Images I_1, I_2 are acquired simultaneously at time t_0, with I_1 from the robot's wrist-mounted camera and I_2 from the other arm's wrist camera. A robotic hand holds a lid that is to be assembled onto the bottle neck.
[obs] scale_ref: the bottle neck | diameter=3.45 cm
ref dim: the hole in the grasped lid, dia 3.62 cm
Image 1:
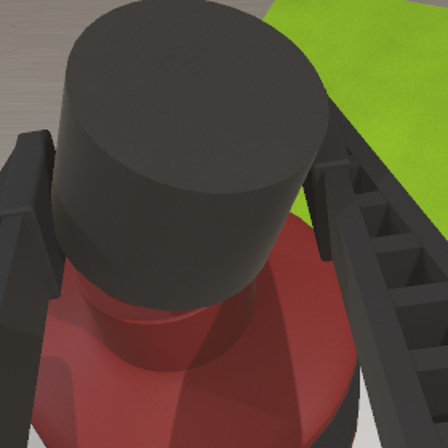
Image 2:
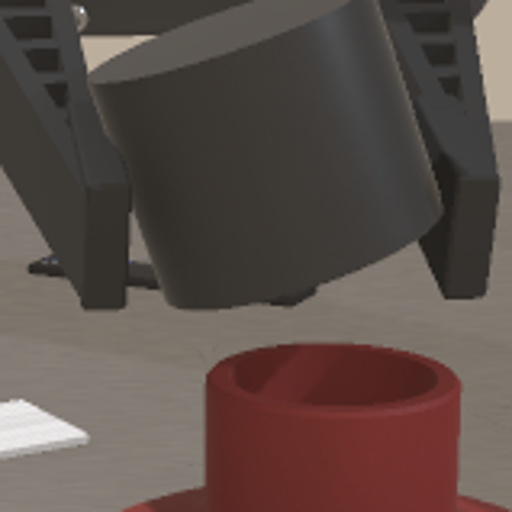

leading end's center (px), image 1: (163,212)
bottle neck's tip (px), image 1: (158,244)
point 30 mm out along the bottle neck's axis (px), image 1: (127,140)
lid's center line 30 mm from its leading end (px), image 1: (196,95)
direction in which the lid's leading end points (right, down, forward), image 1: [-0.17, 0.62, 0.76]
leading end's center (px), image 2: (303,253)
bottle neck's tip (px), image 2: (333,375)
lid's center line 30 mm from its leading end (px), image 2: (232,43)
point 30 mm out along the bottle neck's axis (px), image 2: (338,156)
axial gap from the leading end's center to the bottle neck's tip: 15.8 mm
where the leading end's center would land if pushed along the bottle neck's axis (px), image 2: (301,366)
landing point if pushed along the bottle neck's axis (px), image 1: (176,263)

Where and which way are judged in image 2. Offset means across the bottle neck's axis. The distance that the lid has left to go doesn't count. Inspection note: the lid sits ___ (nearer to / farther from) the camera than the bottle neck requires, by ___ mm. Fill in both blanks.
Farther from, 4.2 mm

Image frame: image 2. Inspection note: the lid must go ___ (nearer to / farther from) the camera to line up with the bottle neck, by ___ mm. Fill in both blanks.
Nearer to, 4.2 mm

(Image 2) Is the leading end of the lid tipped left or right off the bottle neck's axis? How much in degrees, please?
right, 19 degrees

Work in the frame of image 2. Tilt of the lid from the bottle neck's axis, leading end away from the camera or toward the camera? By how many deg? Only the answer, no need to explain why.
away, 1 degree

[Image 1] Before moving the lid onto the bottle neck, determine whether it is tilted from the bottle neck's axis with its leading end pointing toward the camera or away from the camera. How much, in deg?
away, 6 degrees

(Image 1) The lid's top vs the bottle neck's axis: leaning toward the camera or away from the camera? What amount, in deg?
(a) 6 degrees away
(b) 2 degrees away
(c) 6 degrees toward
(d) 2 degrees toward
c
